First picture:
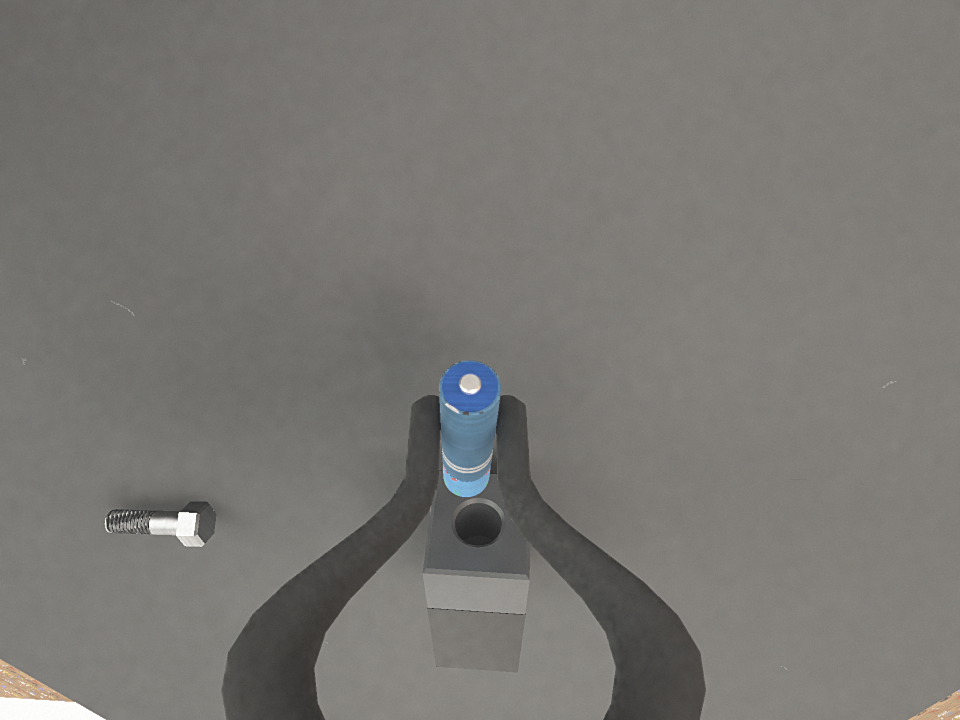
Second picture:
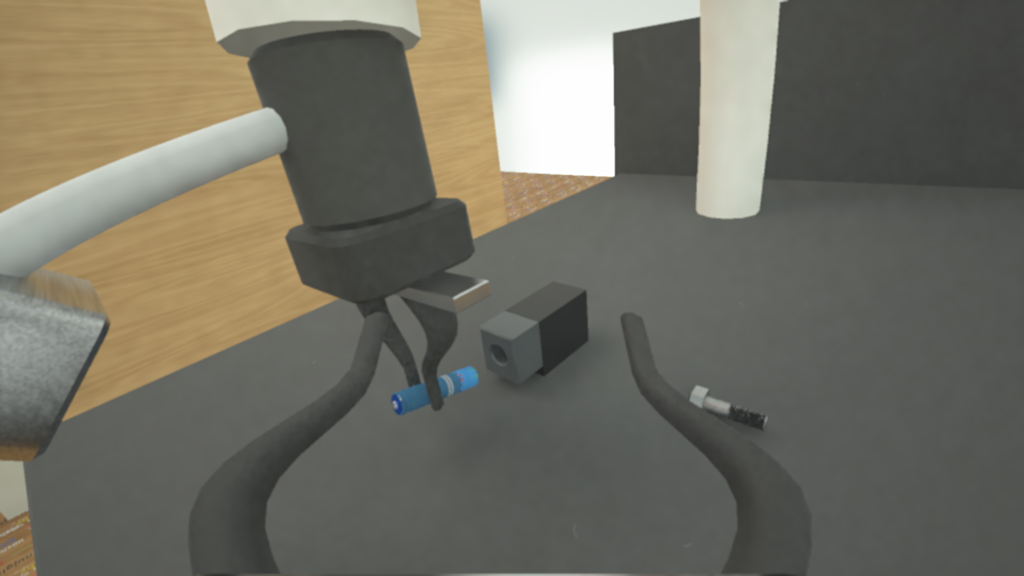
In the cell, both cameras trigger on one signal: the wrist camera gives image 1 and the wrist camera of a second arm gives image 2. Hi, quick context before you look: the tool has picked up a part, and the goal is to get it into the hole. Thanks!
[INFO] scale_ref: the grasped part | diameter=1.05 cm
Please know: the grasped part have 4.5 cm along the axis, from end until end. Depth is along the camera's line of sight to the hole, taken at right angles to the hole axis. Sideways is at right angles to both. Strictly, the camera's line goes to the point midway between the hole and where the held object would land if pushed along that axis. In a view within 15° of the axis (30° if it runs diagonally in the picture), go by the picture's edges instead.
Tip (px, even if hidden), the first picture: x=466, y=475
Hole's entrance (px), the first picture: x=478, y=521
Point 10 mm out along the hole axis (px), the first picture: x=478, y=501
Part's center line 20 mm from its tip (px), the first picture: x=467, y=441
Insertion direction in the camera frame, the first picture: [0.00, 0.68, 0.73]
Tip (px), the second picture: x=472, y=376
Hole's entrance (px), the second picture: x=498, y=355
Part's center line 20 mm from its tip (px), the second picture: x=440, y=388
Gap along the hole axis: 22 mm
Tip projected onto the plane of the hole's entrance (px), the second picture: x=501, y=355
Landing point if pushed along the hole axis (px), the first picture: x=467, y=523

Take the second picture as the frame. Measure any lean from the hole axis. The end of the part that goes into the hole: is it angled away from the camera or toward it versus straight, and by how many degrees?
Away from the camera, 7°

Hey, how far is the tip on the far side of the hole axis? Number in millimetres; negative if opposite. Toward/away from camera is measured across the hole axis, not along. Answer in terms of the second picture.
-2

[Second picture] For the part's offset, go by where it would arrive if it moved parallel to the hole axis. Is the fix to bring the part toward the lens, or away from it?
Away from the lens, 2 mm.

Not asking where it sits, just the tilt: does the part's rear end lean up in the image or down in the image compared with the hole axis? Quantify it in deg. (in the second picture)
12° up

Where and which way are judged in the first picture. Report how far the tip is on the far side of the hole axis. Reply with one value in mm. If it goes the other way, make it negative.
0

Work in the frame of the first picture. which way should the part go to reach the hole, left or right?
right

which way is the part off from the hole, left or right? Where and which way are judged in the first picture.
left

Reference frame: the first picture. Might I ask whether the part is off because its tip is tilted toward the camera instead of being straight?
No

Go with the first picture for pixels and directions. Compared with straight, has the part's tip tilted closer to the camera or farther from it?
Farther from the camera.
